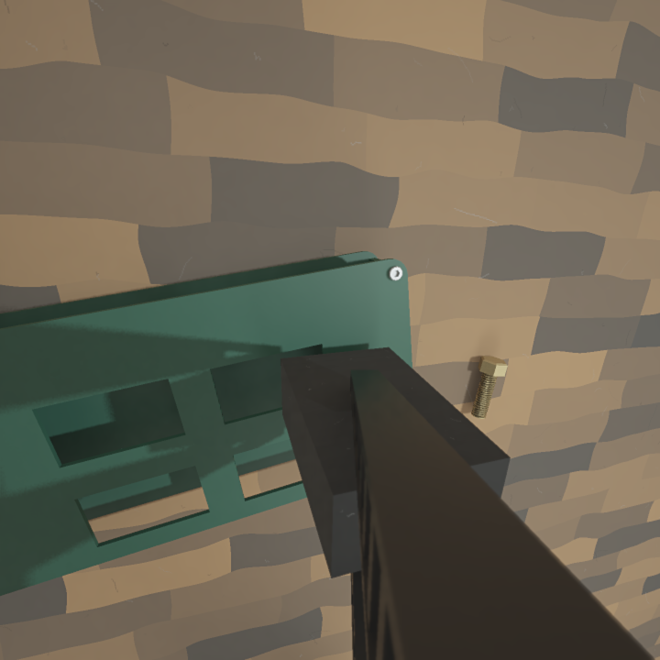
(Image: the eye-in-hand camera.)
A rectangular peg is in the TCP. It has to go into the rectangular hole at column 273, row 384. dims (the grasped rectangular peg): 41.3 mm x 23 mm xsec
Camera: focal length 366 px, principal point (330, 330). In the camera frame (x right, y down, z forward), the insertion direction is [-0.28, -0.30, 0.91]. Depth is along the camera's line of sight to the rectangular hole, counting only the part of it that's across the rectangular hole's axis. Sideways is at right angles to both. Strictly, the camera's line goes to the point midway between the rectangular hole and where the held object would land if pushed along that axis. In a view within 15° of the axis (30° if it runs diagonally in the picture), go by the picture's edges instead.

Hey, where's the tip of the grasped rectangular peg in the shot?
(336, 380)

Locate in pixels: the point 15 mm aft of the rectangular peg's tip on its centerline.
(349, 401)

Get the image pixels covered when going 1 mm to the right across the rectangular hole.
2.7

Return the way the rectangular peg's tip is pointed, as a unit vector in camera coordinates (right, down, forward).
[-0.28, -0.34, 0.90]

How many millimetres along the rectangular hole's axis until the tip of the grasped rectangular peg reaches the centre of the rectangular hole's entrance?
7.7 mm

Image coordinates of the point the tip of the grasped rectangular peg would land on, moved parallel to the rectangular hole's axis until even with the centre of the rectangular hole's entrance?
(330, 372)

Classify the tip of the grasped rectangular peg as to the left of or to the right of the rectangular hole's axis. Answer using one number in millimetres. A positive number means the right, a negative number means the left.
21.6

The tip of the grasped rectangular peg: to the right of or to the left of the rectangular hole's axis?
right

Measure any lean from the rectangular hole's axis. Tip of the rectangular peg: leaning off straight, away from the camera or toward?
Toward

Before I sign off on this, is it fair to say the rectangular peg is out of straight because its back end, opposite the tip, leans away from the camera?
Yes

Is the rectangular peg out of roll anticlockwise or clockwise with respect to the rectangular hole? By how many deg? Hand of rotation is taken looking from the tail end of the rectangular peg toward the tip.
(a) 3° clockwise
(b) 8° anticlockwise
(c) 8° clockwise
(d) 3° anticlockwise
c

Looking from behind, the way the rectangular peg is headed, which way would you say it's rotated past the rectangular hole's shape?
Clockwise.
